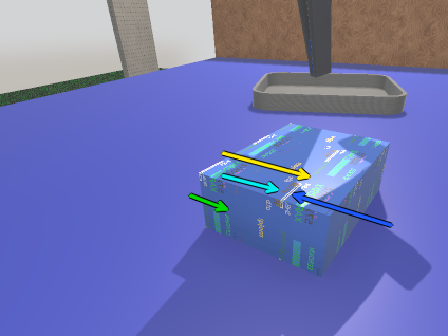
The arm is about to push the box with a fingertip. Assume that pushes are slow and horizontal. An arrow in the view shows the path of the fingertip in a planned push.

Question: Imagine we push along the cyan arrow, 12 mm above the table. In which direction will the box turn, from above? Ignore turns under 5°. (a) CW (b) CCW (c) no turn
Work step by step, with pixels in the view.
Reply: The push goes from (223, 175) to (276, 189).
In the view, it goes mostly right.
The center of mass is at (302, 182). Projected to the push's height, it's at (301, 196).
The push's line passes through the center of mass.
Pushing right, through the center of mass, slides it with almost no turn.
Answer: c
